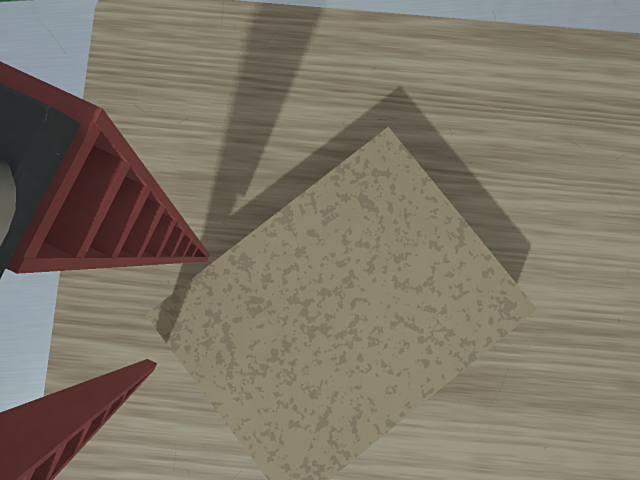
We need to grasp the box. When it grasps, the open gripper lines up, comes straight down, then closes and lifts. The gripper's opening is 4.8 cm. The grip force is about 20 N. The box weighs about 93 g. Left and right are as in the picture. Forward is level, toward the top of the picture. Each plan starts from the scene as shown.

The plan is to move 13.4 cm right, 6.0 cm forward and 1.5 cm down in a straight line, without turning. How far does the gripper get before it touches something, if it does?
About 2.7 cm

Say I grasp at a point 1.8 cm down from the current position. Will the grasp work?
No

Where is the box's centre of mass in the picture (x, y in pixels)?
(340, 309)
